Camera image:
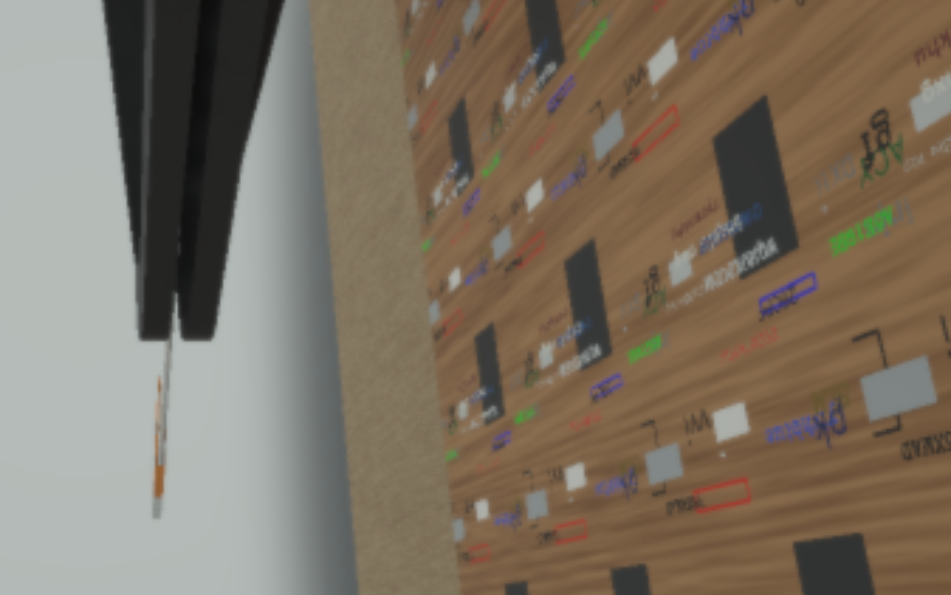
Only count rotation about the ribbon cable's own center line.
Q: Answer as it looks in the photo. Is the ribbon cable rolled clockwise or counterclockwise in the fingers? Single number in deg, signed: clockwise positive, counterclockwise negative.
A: 4
